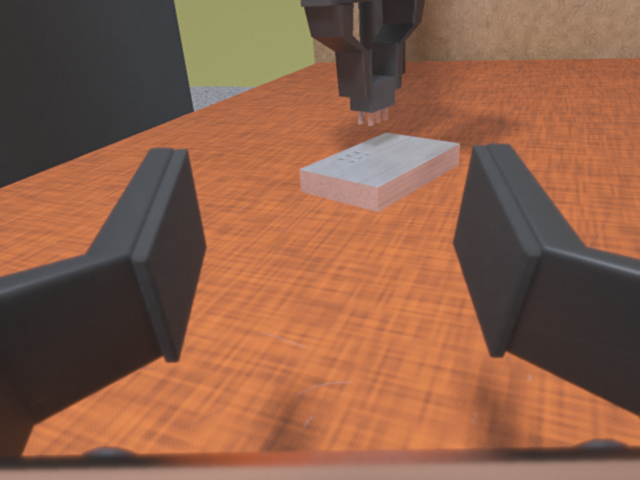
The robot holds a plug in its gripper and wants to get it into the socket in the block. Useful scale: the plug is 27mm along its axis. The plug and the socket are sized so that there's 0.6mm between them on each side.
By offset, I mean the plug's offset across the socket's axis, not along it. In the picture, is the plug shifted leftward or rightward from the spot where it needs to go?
It's shifted rightward.
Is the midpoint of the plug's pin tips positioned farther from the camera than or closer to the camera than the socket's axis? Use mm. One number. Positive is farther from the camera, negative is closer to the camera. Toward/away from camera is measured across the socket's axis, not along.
16
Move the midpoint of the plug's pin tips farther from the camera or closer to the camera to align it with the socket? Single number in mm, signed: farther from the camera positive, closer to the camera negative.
-16
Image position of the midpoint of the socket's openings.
(354, 156)
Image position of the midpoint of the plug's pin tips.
(373, 121)
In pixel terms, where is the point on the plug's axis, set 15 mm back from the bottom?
(372, 98)
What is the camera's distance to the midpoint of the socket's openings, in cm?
32.9 cm
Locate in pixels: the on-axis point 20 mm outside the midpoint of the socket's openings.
(353, 125)
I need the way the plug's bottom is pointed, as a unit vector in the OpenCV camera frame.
[0.07, 0.89, 0.45]
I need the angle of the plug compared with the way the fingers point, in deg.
0 degrees
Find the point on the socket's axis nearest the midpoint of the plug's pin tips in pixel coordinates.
(353, 129)
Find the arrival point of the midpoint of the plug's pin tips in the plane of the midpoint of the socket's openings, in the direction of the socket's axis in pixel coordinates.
(373, 147)
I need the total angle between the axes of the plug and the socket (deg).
0 degrees
